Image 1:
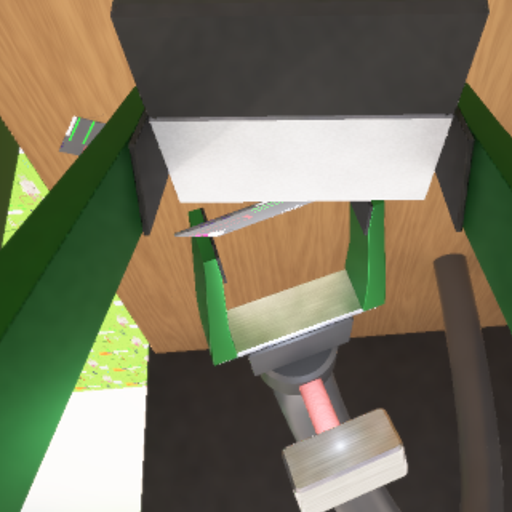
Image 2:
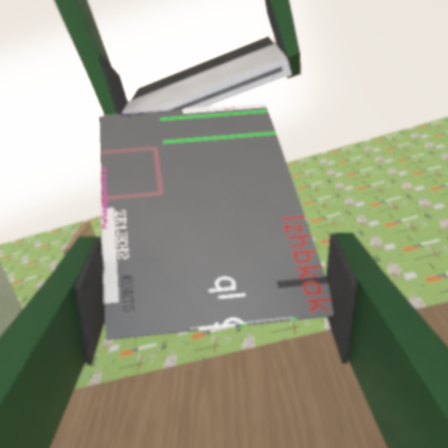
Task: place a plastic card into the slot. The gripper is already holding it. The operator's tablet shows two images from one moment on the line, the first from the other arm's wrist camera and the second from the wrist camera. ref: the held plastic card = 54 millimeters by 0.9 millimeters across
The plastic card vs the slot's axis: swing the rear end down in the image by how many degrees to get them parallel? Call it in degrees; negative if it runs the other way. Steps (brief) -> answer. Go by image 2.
Leading end at (183, 109)
50 mm back along its center line: (203, 218)
If it were straight, that would be at (174, 153)
The difference has a component of 69.6 px down in the image
At about 3.75 px/mm, that's 69.6 / 3.75 = 18.6 mm
Its rear end leans asin(18.6 / 50) = 22° that way, so its leading end points up in the image
Answer: -22

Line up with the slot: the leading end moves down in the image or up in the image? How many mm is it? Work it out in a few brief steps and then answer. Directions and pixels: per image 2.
Leading end at (183, 109), slot at (201, 100)
Gap along the axis ≈ 3.9 mm
Pushed straight in, it lands at (183, 107)
Its miss has a component of 7.3 px down in the image
Scale that way ≈ 3.19 px/mm
Offset = 7.3 / 3.19 = 2.3 mm
Answer: 2.3 mm up

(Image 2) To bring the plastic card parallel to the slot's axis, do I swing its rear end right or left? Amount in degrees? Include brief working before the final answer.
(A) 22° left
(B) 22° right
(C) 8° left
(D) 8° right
Leading end at (183, 109)
50 mm back along its center line: (203, 218)
If it were straight, that would be at (174, 153)
The difference has a component of 28.1 px right
At about 3.89 px/mm, that's 28.1 / 3.89 = 7.2 mm
Its rear end leans asin(7.2 / 50) = 8° that way, so its leading end points left
Answer: C

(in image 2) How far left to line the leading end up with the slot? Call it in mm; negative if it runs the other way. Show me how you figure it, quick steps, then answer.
Leading end at (183, 109), slot at (201, 100)
Gap along the axis ≈ 3.9 mm
Pushed straight in, it lands at (183, 107)
Its miss has a component of 17.7 px left
Scale that way ≈ 3.08 px/mm
Offset = 17.7 / 3.08 = 5.7 mm
Answer: -5.7

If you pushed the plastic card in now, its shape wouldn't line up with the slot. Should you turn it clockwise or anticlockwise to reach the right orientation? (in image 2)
Turn it anticlockwise.

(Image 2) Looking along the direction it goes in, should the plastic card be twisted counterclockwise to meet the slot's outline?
Yes.
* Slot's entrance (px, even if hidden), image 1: (302, 190)
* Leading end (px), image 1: (277, 197)
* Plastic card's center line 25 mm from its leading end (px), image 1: (281, 202)
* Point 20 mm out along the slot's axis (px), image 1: (302, 224)
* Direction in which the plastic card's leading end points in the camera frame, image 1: [0.00, -0.10, -1.00]
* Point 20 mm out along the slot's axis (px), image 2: (200, 113)
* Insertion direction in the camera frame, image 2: [0.02, -0.50, 0.86]
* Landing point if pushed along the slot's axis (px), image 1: (276, 190)
